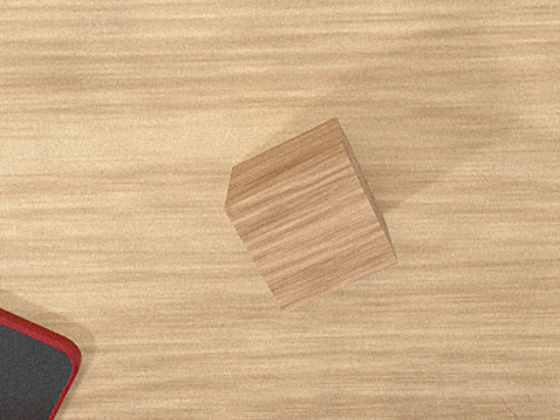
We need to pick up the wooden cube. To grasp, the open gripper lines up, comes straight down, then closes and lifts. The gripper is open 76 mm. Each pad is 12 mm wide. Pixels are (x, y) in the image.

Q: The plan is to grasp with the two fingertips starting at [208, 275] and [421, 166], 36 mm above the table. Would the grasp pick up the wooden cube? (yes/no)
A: yes
